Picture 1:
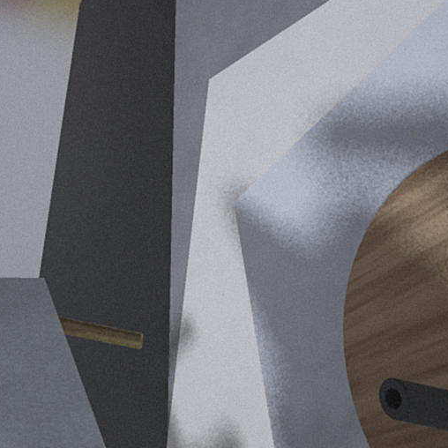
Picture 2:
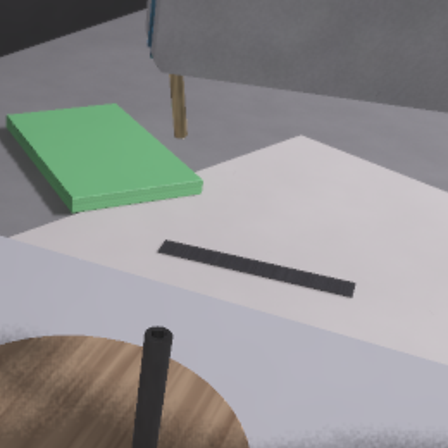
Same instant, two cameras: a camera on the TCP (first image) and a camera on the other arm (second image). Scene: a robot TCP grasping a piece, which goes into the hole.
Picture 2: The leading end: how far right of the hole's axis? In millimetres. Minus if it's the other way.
-1

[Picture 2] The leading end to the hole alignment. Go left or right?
right

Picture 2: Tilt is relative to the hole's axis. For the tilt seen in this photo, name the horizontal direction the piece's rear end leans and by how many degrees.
Left, 10°

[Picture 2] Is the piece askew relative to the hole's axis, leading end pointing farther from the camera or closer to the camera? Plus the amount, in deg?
farther, 14 degrees

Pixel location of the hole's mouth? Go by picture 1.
(392, 398)

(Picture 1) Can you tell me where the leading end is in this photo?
(141, 341)

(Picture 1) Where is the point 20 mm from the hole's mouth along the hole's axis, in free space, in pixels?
(310, 380)

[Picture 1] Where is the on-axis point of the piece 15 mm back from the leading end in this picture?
(69, 326)

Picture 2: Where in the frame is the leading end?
(180, 135)

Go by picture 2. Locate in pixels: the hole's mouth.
(158, 333)

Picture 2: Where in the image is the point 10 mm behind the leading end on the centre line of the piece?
(177, 97)

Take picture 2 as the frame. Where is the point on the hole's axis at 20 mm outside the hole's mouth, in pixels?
(166, 274)

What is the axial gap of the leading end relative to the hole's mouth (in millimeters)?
58 mm

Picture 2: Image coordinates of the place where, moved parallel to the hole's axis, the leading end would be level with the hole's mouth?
(156, 333)

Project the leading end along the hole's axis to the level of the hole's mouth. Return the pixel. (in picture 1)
(389, 395)
